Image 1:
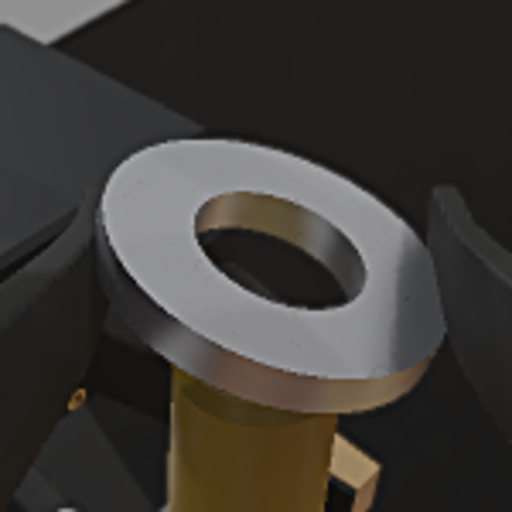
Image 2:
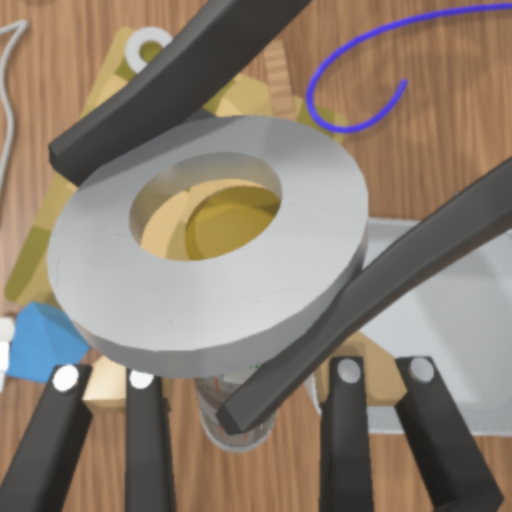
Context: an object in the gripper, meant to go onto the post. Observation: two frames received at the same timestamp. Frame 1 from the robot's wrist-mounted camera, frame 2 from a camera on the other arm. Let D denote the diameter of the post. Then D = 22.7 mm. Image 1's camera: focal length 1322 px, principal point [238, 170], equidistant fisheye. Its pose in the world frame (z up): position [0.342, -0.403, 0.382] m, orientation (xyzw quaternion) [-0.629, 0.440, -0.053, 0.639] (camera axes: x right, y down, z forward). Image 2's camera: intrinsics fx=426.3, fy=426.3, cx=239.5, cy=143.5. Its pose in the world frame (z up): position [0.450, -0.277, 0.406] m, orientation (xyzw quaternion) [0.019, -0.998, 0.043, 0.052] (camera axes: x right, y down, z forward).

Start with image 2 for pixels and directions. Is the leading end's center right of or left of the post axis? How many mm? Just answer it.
left, 5.7 mm
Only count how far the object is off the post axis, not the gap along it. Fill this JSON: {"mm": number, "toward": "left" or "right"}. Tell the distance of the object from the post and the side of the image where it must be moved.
{"mm": 5.7, "toward": "right"}
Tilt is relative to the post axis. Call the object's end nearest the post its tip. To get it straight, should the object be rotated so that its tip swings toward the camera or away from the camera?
Away from the camera
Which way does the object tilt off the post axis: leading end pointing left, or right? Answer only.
right
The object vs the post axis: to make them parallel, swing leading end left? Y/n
yes
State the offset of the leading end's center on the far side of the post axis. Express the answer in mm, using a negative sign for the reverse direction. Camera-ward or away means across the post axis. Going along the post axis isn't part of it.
-4.1
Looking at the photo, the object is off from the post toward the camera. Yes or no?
Yes
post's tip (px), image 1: [259, 356]
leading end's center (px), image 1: [265, 284]
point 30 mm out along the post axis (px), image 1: [276, 166]
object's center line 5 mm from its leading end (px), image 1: [278, 255]
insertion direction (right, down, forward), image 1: [-0.06, 0.83, 0.56]
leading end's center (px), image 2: [213, 227]
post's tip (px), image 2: [246, 227]
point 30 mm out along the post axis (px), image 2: [253, 99]
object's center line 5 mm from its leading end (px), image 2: [206, 204]
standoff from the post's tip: 6.6 mm
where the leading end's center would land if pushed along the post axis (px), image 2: [214, 248]
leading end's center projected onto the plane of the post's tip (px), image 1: [261, 322]
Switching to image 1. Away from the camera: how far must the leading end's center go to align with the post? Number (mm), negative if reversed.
-7.0
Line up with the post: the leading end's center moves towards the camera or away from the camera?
towards
